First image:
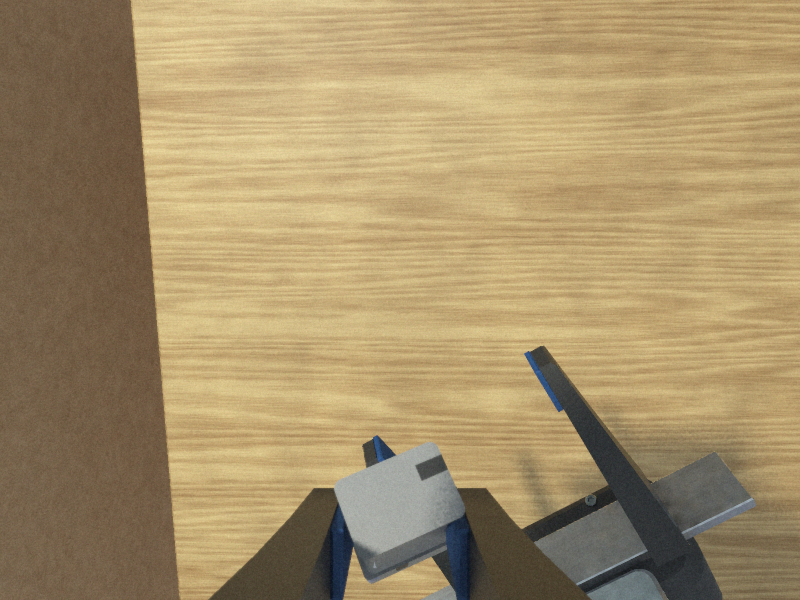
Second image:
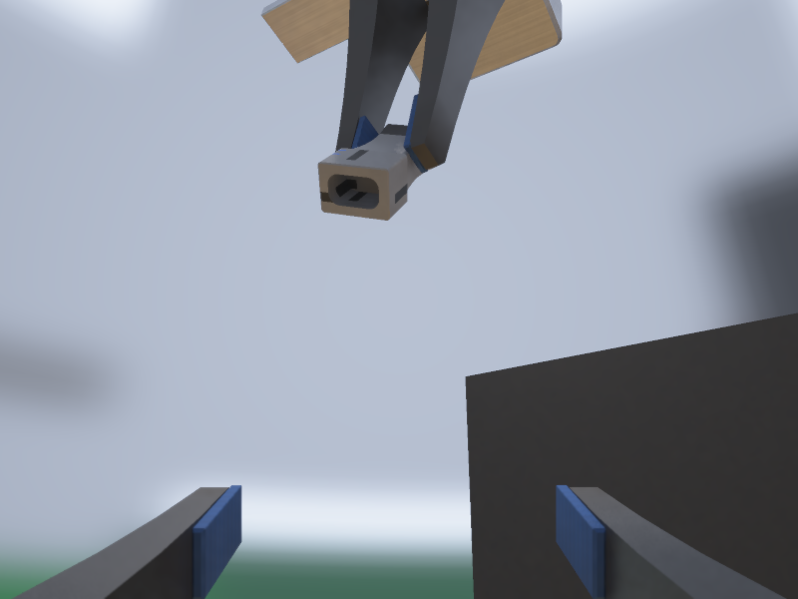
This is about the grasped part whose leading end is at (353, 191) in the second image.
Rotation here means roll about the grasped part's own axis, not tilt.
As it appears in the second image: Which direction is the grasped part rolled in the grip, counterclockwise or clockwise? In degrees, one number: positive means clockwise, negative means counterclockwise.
23
